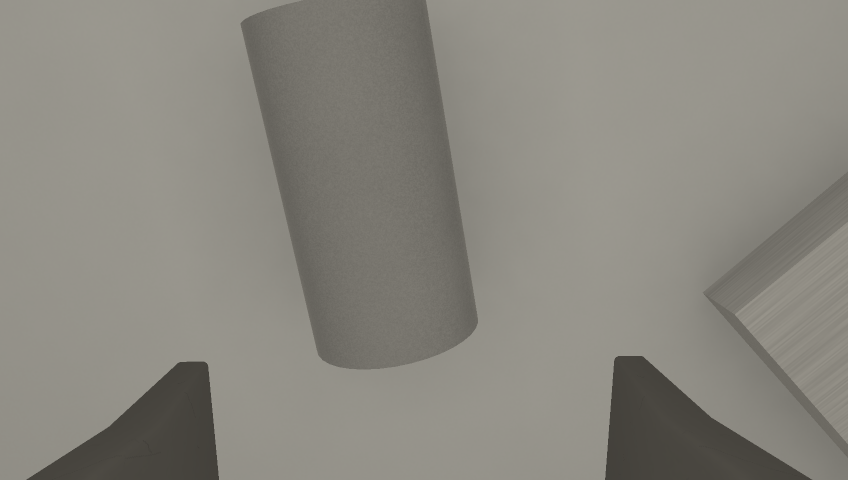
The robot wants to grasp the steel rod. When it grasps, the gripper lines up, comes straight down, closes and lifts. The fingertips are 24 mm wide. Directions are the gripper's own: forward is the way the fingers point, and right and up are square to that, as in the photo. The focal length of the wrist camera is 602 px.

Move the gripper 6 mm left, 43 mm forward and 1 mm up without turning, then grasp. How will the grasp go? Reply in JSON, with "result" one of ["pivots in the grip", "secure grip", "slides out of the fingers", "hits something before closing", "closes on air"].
{"result": "slides out of the fingers"}

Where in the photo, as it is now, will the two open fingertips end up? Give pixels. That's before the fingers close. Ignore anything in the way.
(246, 324) and (524, 320)

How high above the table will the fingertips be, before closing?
28 mm
